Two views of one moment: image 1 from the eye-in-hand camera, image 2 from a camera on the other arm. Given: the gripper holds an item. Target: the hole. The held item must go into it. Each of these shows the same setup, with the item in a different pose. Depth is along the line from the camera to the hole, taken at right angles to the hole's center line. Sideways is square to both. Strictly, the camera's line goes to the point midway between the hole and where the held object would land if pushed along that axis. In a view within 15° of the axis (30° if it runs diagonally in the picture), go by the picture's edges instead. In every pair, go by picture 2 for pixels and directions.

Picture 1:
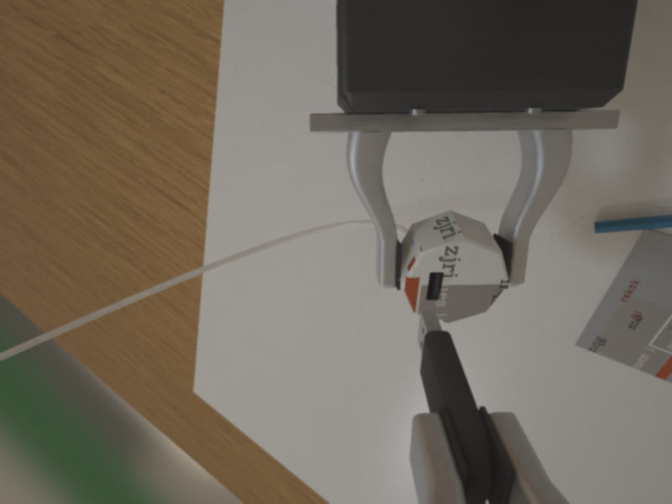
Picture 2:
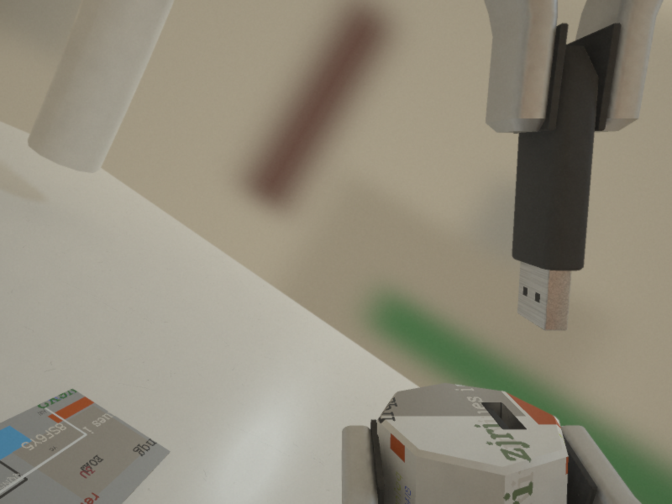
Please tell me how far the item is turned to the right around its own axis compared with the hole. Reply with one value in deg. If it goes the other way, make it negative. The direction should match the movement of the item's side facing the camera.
0

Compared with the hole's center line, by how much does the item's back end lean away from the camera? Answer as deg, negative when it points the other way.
-3

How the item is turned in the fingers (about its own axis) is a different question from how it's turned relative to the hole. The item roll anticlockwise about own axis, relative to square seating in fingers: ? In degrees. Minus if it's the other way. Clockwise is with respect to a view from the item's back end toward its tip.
0

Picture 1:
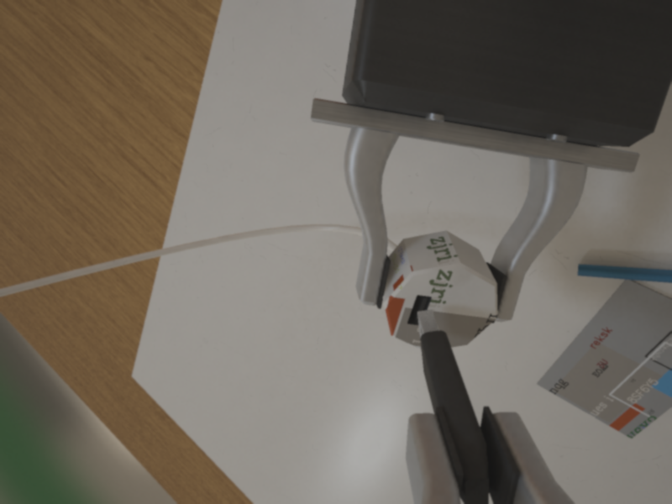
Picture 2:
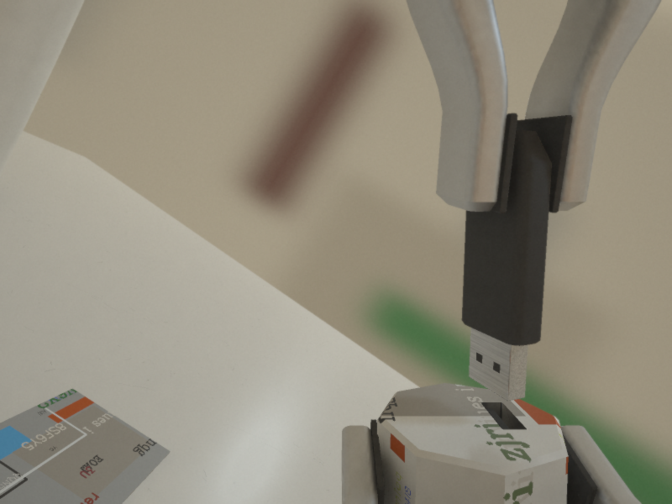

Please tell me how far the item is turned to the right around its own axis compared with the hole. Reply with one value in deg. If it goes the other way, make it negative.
+20

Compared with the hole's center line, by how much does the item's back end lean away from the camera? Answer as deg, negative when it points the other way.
-3

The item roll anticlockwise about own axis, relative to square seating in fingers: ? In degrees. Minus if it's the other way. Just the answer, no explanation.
+10

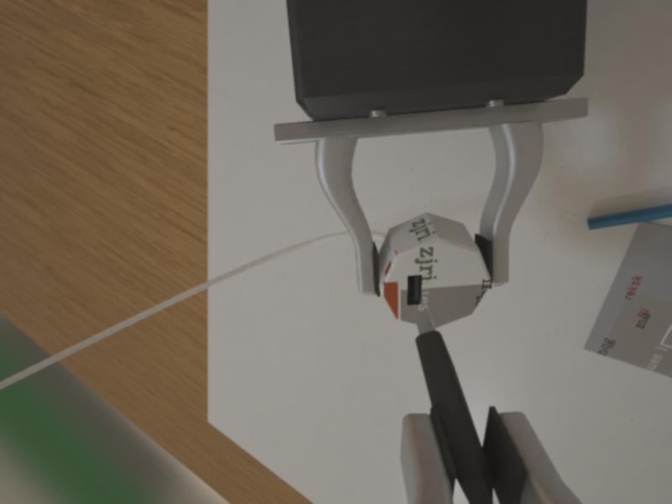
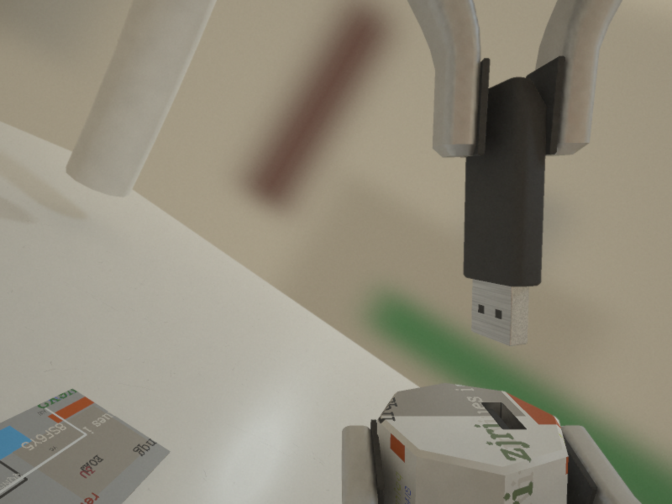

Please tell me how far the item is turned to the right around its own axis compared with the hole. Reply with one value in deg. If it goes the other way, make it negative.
+19

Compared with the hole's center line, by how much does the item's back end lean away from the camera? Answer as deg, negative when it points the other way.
0

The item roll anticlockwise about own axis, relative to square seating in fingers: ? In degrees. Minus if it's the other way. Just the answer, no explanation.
+23
